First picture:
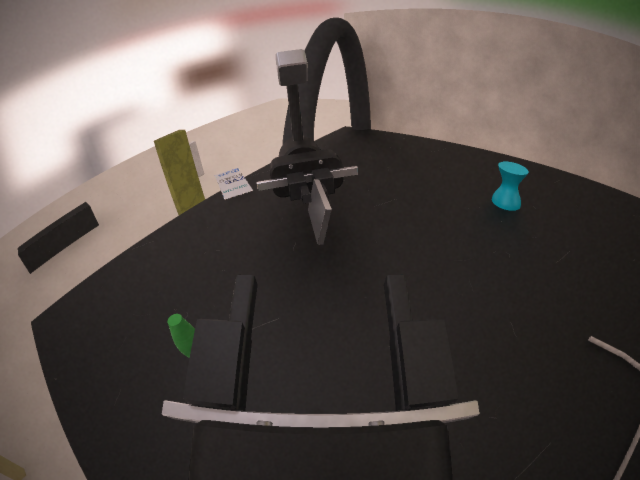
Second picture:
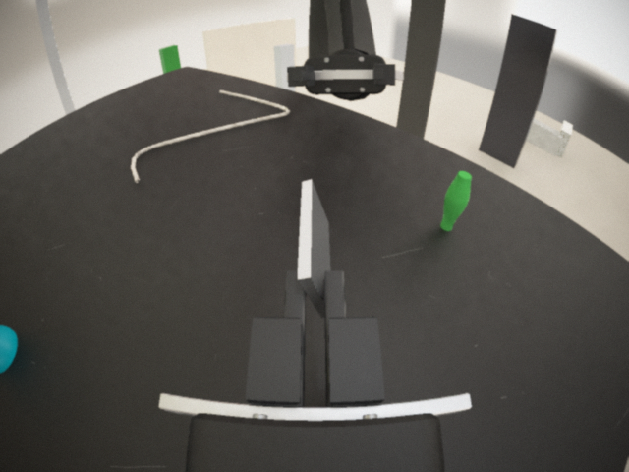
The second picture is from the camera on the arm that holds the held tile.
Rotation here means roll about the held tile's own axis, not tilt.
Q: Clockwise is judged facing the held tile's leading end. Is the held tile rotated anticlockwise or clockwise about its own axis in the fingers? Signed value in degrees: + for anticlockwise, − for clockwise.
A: -17
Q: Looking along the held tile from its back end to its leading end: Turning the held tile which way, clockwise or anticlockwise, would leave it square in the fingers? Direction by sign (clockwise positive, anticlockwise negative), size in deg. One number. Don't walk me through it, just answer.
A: 17
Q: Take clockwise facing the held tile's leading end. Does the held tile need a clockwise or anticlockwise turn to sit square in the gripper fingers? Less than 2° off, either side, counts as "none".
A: anticlockwise
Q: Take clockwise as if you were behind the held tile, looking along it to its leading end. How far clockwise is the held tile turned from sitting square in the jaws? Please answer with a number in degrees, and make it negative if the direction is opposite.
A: -17
